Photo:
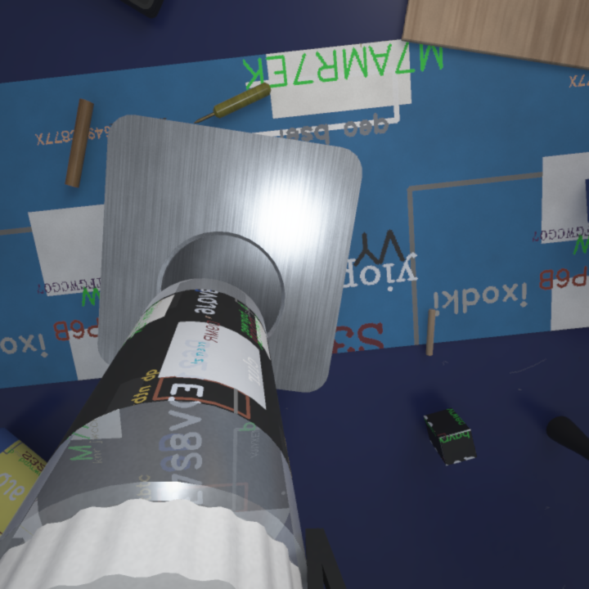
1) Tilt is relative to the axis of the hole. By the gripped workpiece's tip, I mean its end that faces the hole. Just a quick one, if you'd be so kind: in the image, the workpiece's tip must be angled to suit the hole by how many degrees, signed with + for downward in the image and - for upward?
+9°
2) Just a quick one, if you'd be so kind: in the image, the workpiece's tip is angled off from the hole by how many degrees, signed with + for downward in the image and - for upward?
-9°
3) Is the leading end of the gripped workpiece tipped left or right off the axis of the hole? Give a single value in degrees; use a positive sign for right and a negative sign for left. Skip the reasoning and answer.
-8
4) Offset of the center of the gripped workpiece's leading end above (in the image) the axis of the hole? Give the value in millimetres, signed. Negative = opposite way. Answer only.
-14.8
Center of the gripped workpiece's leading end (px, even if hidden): [204, 335]
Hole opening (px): [220, 296]
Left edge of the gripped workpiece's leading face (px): [145, 339]
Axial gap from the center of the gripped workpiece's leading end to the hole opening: 27.5 mm
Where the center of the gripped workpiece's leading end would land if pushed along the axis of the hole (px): [215, 321]
